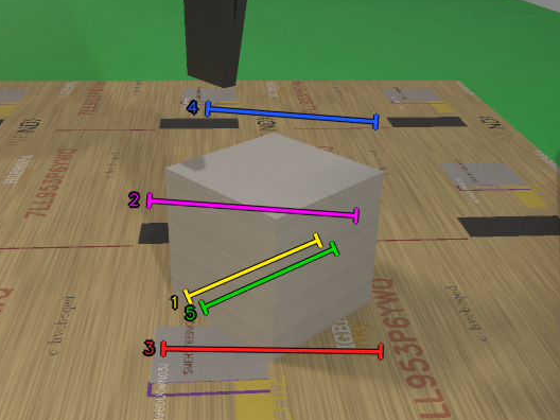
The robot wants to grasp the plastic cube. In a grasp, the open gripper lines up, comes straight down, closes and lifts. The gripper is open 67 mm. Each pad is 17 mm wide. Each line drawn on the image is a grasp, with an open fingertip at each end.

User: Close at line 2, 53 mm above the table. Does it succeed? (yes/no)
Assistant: no
